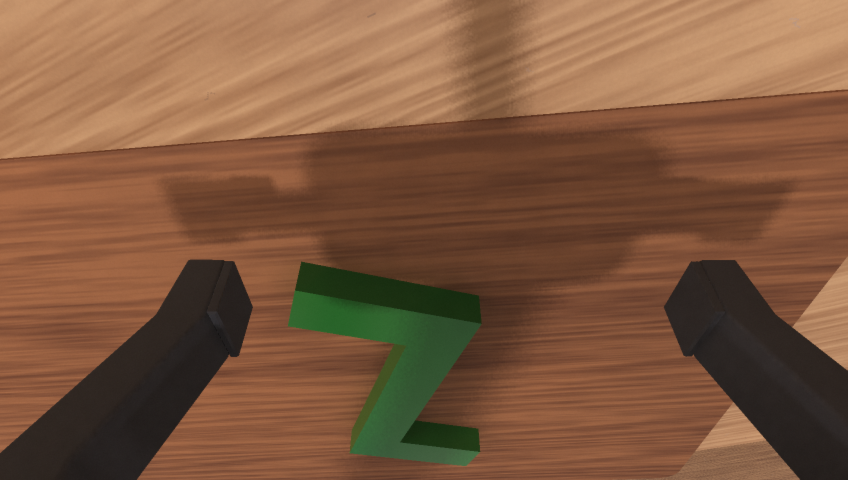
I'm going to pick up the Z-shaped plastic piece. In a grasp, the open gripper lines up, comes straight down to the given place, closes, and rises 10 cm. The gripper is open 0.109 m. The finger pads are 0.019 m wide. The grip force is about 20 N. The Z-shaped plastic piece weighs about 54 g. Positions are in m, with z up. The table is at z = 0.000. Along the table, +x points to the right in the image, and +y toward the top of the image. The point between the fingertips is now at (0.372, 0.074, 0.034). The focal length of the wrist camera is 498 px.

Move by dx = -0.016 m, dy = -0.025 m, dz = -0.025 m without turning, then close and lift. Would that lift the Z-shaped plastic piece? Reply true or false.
false

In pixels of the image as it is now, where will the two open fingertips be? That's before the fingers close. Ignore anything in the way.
(236, 270) and (572, 271)

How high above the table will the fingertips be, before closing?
0.009 m

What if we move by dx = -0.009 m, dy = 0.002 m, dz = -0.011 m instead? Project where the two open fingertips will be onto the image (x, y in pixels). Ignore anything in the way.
(218, 246) and (628, 247)

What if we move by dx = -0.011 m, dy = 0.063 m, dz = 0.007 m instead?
(47, 57) and (771, 59)

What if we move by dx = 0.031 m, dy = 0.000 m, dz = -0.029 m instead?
(374, 205) and (745, 206)
